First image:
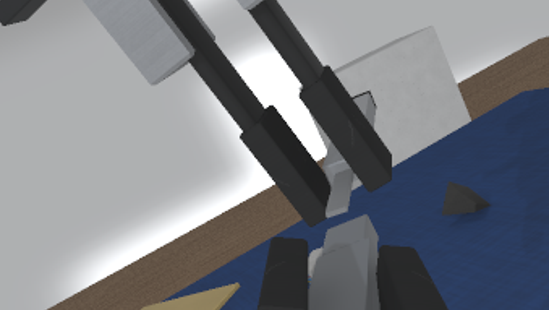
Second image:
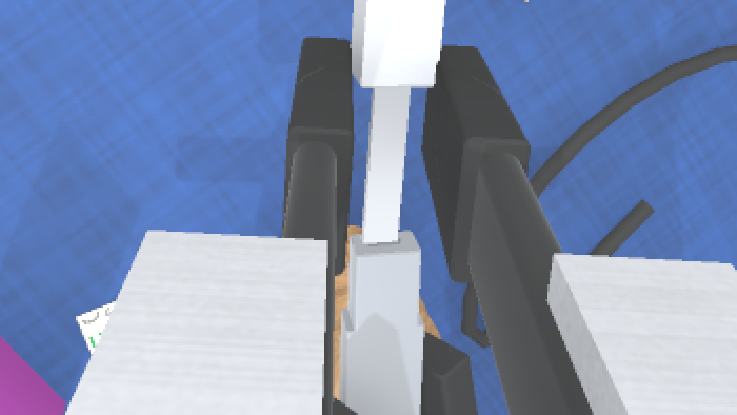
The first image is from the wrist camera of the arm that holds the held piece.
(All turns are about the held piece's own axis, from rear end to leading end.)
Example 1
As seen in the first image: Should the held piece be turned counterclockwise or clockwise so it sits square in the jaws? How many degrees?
31.0° clockwise
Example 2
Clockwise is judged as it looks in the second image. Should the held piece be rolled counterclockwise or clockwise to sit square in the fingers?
Counterclockwise
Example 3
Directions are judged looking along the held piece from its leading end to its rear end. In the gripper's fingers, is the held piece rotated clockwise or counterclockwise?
Clockwise
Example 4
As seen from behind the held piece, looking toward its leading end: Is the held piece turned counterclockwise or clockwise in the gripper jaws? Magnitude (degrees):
31.0° counterclockwise
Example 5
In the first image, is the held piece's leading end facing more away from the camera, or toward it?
Away
